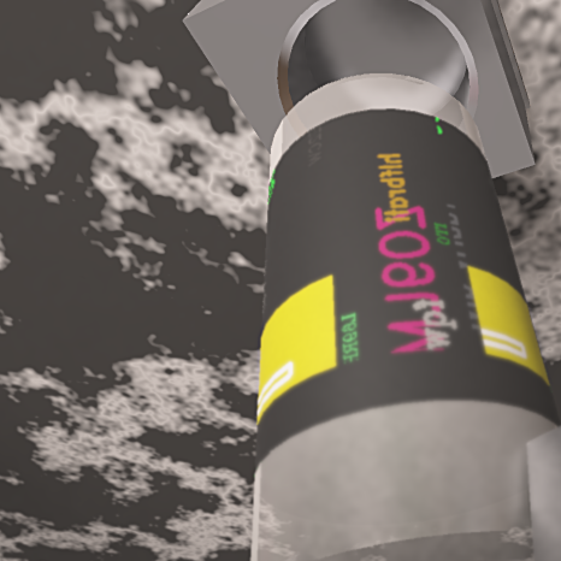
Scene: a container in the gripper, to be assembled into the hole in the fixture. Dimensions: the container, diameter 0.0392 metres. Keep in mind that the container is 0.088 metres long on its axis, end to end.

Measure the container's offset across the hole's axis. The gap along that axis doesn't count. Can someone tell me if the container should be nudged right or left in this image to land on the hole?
It should be nudged left.

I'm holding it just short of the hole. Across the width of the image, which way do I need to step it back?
To the left.

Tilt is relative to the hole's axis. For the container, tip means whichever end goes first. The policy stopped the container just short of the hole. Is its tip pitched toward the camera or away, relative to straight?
Its tip is pitched toward the camera.

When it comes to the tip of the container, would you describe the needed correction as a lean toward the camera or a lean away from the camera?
Away

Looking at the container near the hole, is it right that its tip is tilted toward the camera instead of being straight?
Yes

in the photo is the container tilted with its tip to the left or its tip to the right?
left

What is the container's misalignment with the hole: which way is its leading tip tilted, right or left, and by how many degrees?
Left, 11 degrees

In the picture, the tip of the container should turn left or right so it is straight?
right

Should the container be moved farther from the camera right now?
Yes

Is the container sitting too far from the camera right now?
No
